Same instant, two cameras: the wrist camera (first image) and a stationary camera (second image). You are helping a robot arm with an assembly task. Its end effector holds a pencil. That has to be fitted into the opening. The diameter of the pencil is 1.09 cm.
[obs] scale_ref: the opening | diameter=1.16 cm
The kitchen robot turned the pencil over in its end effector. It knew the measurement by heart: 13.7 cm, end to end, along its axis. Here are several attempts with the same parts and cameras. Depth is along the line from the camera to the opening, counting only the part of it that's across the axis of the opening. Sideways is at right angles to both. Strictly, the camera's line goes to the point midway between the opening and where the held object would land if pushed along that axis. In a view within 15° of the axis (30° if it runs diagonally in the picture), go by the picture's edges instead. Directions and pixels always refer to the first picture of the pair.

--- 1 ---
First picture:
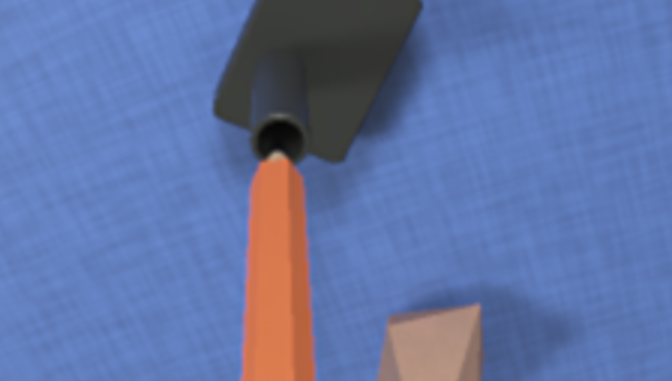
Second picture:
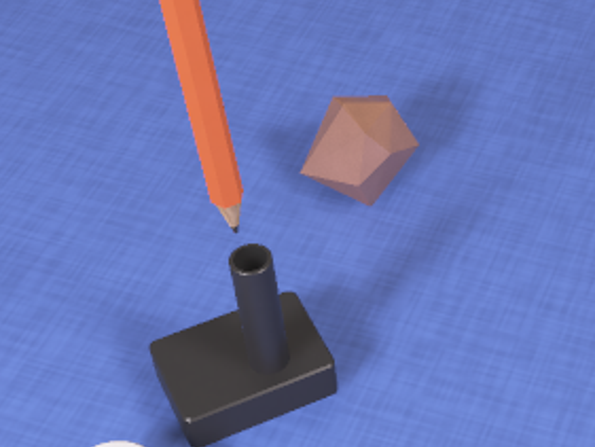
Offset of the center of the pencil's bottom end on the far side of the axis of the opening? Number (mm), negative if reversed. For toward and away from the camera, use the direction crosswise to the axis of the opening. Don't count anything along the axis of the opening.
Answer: -4.2

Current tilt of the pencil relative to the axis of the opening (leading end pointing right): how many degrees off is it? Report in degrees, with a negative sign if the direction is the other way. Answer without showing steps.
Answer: -0.1

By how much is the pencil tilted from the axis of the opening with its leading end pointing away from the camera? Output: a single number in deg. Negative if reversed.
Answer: +2.1

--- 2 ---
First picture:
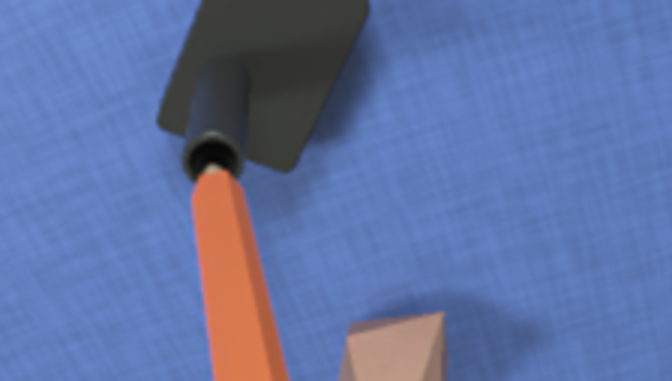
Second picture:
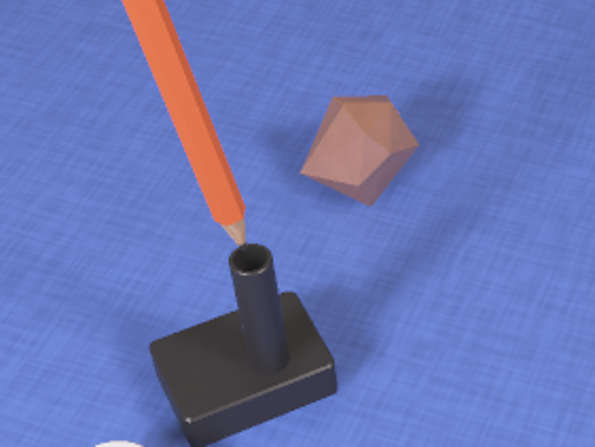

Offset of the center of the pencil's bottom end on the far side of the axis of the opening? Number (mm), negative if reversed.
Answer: -1.5

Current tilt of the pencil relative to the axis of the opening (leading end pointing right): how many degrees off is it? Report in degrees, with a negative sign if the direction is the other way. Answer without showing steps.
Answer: -5.9

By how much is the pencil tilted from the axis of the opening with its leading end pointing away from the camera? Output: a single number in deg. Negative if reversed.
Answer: +6.1

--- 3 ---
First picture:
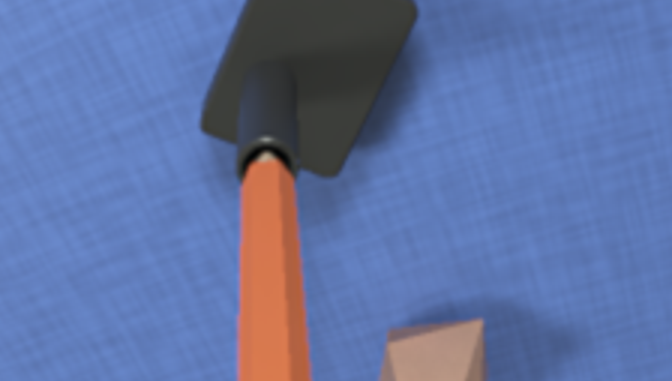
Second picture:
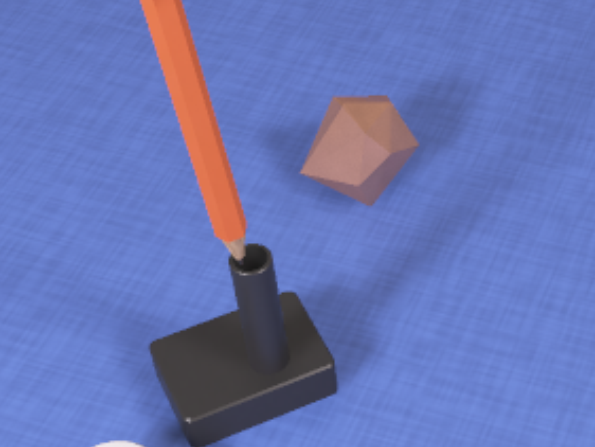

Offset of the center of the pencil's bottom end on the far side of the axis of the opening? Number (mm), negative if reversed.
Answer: -3.9

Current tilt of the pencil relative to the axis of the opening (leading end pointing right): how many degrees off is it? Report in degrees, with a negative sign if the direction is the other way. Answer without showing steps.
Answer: -1.1

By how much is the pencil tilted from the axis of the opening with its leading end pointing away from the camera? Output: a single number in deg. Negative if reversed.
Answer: +4.0

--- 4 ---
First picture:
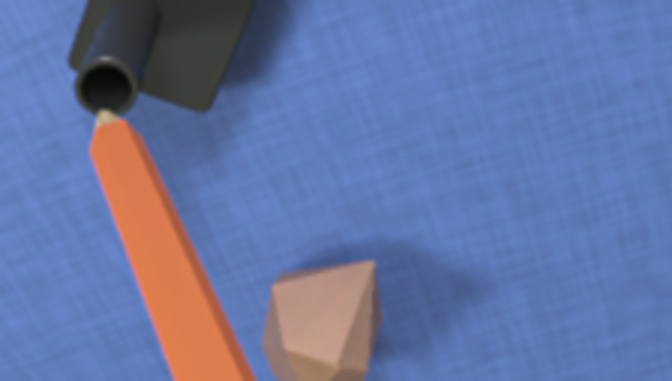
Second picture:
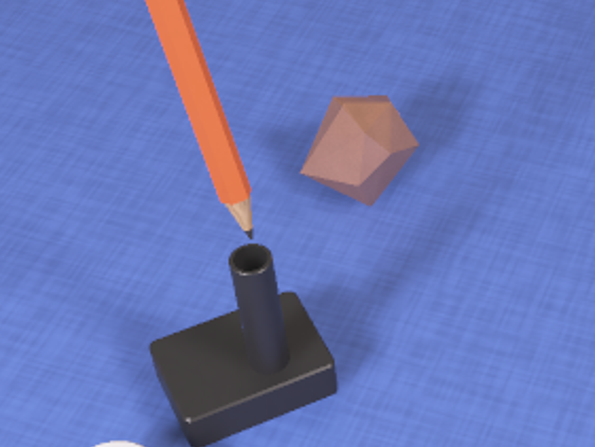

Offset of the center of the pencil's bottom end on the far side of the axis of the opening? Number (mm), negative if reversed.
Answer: +1.8

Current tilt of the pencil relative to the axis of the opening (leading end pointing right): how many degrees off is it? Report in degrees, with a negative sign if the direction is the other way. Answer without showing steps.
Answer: -16.7

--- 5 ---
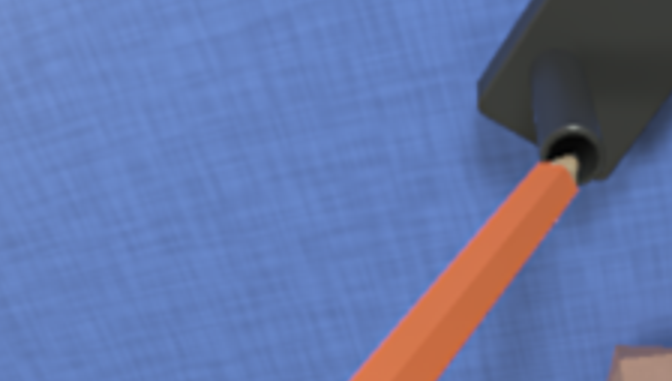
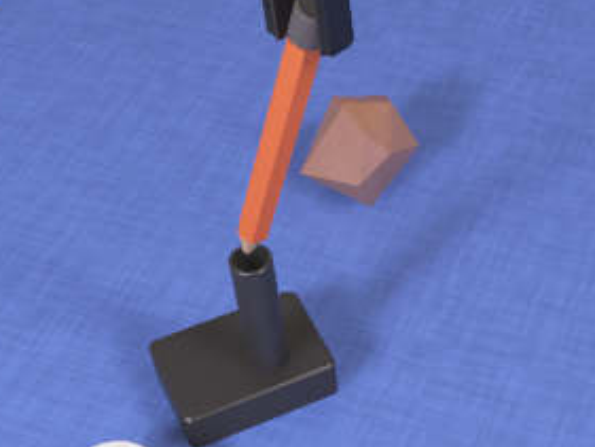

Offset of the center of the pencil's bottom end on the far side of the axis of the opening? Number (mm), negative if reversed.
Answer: -1.3

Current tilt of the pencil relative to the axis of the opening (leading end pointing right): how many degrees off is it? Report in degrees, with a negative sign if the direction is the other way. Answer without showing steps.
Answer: +19.3

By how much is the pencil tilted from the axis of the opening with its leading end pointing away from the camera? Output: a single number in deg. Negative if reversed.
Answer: +6.5

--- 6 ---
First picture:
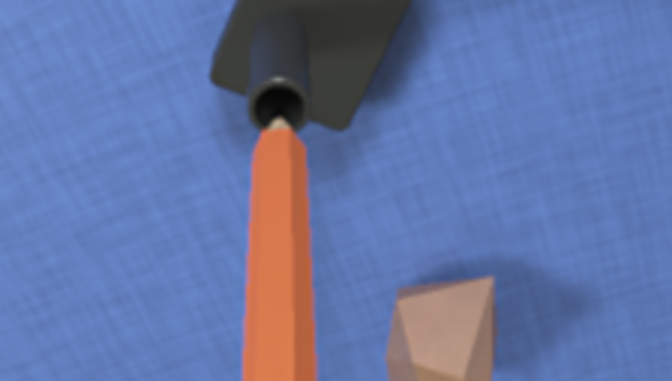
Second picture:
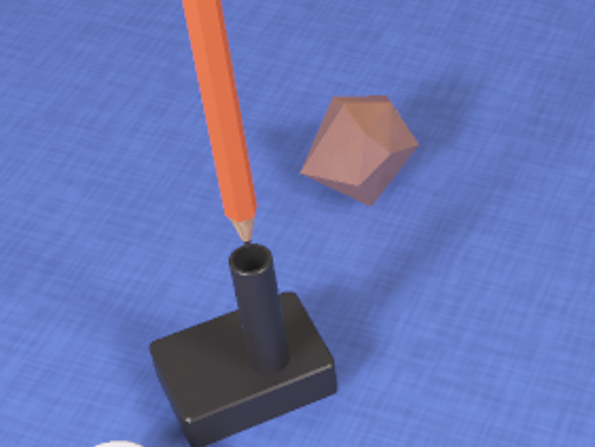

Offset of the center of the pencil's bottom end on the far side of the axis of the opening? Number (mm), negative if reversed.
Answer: 0.0

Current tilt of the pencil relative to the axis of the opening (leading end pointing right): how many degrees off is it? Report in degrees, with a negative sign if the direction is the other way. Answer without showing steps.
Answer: 0.0

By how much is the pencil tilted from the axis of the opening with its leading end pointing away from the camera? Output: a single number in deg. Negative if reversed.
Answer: 0.0
